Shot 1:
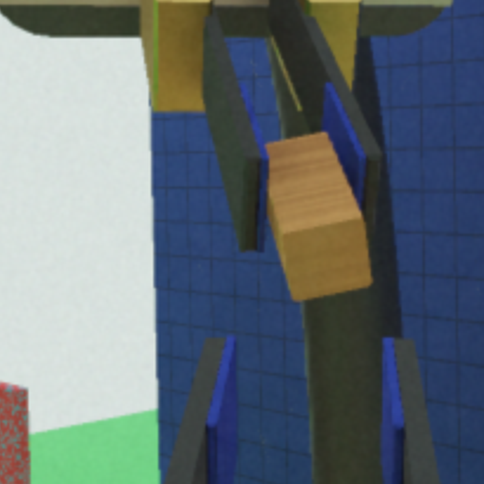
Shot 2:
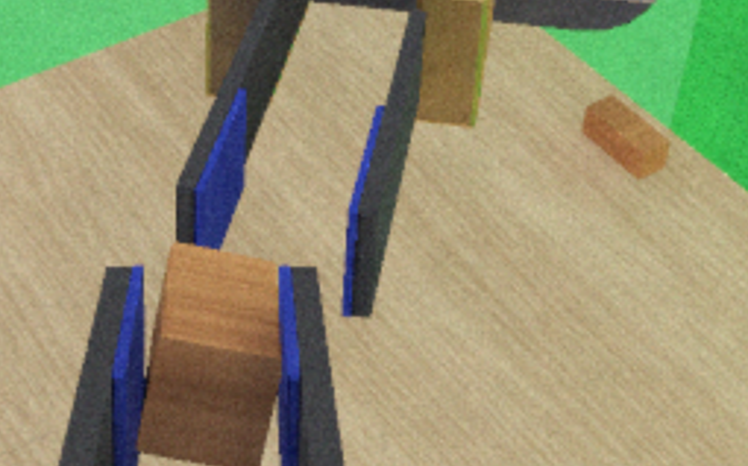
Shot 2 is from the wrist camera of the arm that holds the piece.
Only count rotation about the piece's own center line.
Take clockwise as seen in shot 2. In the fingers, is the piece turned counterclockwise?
no
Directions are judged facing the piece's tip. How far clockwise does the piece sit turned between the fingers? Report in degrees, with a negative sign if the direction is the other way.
-11.4
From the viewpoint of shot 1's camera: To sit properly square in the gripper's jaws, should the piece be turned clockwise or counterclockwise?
clockwise
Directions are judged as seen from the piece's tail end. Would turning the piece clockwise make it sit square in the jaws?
no
